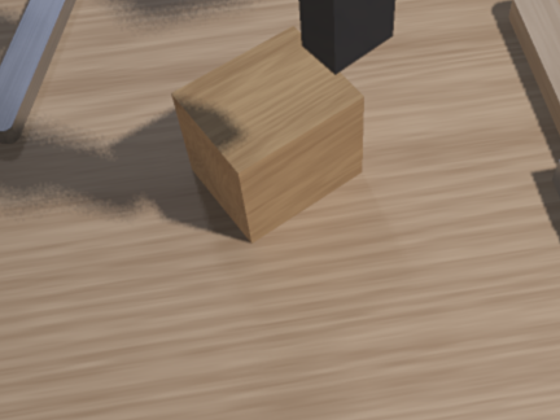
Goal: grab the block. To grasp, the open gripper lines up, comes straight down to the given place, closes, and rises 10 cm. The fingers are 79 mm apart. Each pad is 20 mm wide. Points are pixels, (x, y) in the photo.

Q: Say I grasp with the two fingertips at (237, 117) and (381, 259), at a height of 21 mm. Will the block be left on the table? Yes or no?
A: Yes
